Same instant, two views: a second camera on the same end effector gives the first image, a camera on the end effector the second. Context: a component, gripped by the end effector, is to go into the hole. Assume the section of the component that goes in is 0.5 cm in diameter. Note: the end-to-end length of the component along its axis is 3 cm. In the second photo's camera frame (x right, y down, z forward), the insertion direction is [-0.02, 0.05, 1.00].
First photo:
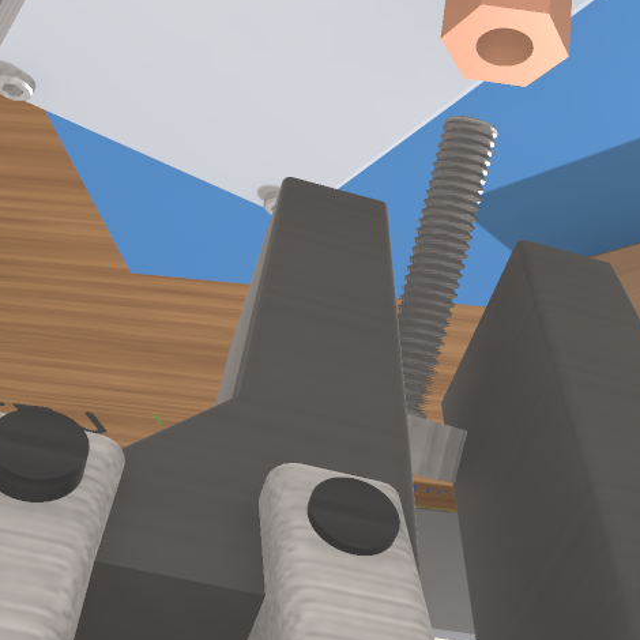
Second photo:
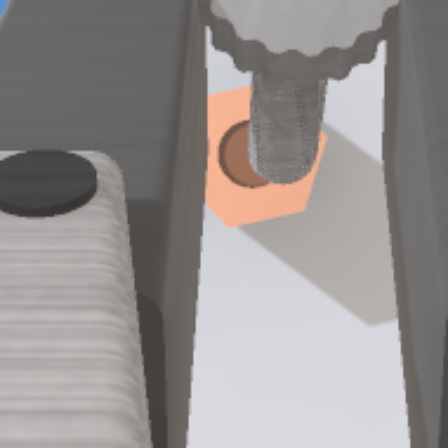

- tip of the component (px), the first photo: (472, 125)
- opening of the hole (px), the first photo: (504, 47)
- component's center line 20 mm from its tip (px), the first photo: (415, 345)
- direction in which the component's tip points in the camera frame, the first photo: [0.26, -0.96, 0.11]
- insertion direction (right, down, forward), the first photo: [0.15, -0.88, 0.45]
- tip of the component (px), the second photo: (282, 153)
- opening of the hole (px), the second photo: (251, 153)
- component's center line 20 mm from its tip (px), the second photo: (293, 36)
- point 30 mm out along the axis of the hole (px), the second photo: (244, 150)
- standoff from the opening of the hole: 9.7 mm
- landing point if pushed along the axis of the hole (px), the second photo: (282, 154)
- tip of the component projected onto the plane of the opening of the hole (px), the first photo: (481, 40)

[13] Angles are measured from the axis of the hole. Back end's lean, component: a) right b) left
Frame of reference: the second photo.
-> a

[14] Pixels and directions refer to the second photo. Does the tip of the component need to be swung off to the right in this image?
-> Yes.

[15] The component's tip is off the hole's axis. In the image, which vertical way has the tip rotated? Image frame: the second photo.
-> Down

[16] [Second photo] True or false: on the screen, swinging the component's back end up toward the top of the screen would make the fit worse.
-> True

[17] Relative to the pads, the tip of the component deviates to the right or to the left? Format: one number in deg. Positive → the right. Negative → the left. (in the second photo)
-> -1.8

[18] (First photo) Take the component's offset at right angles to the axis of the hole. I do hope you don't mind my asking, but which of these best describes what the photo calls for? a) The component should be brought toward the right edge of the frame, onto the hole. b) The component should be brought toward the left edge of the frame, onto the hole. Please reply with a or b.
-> a

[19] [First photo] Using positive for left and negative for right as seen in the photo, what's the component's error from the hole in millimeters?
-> +2.2 mm
